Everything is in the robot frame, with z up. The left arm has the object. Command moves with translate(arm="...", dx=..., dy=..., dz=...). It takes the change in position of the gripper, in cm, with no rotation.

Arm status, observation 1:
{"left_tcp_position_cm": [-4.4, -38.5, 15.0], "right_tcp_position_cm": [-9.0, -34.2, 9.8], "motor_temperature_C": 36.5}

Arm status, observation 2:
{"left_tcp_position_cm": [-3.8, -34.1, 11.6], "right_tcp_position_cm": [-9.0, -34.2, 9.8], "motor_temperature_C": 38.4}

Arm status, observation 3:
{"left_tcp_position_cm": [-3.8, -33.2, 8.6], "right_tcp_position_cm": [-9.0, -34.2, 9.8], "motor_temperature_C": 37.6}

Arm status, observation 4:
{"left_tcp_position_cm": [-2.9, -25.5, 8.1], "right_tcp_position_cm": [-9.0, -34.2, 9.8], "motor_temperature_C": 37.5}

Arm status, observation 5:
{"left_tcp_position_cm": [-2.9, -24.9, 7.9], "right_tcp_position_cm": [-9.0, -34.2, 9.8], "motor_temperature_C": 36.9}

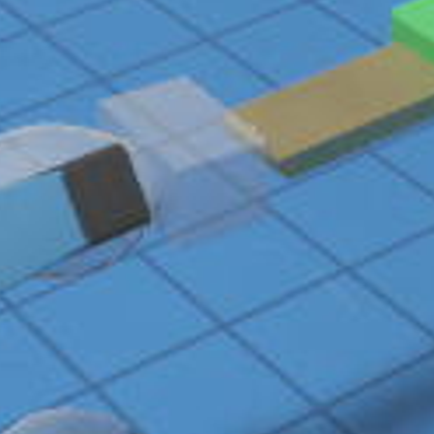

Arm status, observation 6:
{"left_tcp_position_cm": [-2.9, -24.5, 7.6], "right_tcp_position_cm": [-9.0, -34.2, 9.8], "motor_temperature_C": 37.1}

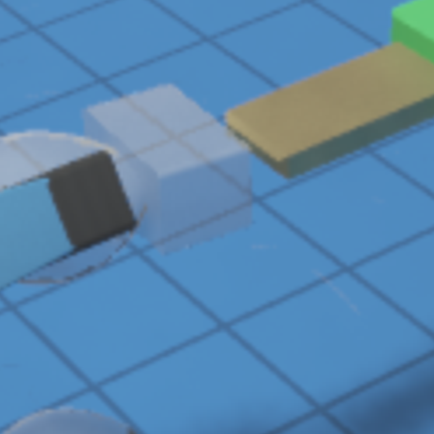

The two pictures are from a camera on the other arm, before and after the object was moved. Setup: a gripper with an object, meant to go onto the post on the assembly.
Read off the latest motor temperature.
37.1 C
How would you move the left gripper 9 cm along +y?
translate(arm="left", dx=0.0, dy=9.0, dz=0.0)
